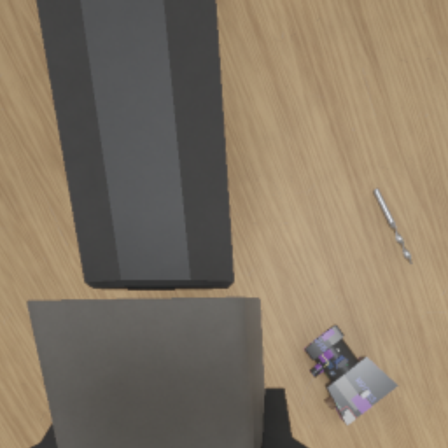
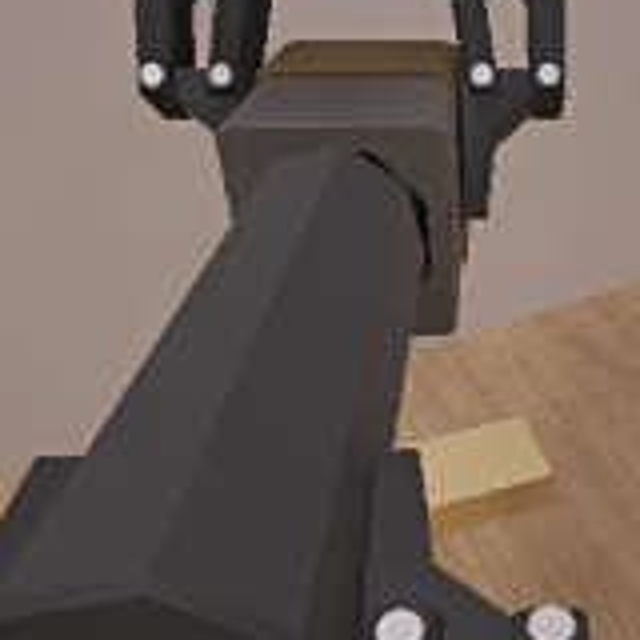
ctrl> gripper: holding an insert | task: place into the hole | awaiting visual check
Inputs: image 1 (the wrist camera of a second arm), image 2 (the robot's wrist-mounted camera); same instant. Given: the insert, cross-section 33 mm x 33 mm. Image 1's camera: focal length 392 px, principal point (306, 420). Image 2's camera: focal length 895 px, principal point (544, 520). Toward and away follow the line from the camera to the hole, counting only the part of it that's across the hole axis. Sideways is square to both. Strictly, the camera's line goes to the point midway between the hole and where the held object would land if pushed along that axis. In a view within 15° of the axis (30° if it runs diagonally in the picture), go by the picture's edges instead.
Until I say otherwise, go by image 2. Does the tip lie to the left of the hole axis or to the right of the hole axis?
left
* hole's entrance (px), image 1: (166, 298)
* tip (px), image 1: (166, 288)
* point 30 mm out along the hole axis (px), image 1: (150, 164)
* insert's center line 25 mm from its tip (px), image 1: (153, 173)
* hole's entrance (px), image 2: (344, 239)
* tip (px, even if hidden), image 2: (336, 233)
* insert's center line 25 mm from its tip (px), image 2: (317, 283)
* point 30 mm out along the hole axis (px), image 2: (323, 301)
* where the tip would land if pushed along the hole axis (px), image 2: (338, 228)
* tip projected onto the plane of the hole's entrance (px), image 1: (167, 298)
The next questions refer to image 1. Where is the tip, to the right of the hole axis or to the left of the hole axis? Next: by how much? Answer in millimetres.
0.3 mm right
